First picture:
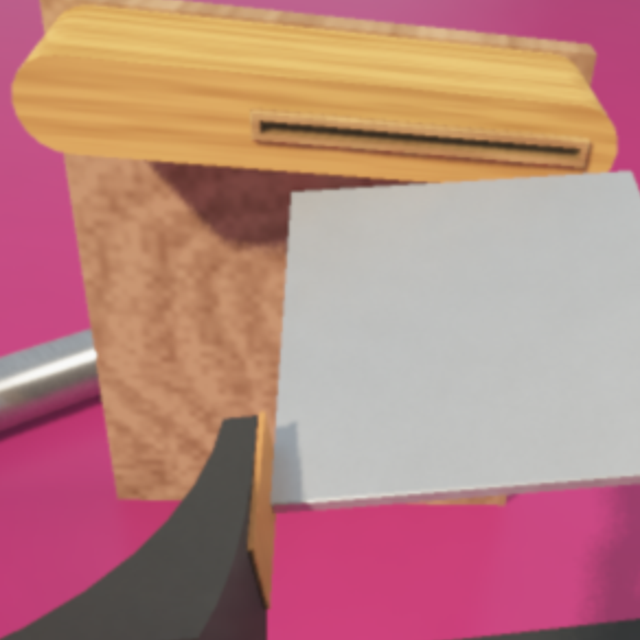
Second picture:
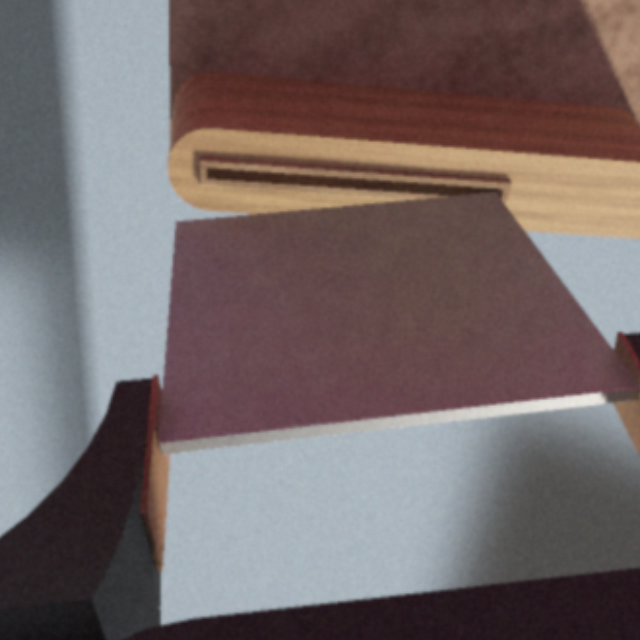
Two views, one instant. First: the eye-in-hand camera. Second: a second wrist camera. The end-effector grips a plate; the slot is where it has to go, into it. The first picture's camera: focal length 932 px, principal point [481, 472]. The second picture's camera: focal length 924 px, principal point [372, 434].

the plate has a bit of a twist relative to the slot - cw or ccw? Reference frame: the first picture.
ccw
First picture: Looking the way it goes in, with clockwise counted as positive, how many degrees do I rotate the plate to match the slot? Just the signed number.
+9
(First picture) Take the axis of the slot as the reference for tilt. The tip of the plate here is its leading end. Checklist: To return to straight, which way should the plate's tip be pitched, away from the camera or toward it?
The tip should be pitched 6° away from the camera.
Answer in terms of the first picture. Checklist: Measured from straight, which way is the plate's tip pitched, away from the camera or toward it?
The tip is pitched 6° toward the camera.
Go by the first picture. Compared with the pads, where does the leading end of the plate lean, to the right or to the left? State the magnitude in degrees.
1° right
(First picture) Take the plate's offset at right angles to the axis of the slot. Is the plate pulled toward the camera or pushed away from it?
pushed
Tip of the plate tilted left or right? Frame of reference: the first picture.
Right
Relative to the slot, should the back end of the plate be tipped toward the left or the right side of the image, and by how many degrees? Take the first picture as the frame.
Toward the right side, 3 degrees
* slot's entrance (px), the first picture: [424, 141]
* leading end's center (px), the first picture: [463, 186]
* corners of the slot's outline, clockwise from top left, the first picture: [260, 120], [580, 148], [578, 160], [260, 133]
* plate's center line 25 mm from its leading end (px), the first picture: [476, 266]
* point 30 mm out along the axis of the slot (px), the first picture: [438, 209]
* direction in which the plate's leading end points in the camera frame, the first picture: [-0.10, -0.74, 0.67]
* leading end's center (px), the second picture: [338, 211]
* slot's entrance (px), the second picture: [358, 184]
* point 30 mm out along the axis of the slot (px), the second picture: [377, 257]
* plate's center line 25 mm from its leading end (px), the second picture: [355, 263]
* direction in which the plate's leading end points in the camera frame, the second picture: [-0.15, -0.56, 0.82]
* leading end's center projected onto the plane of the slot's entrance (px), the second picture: [331, 174]
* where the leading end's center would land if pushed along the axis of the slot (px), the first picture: [454, 152]
